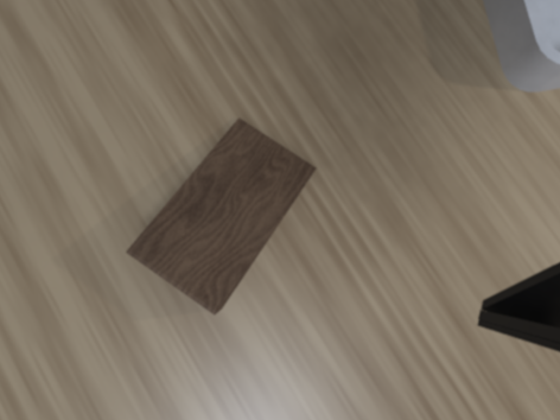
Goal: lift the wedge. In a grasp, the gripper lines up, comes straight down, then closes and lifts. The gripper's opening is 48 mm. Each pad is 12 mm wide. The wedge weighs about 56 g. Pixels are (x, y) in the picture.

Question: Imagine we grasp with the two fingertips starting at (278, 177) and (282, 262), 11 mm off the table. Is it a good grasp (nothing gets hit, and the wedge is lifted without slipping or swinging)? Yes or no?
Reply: No
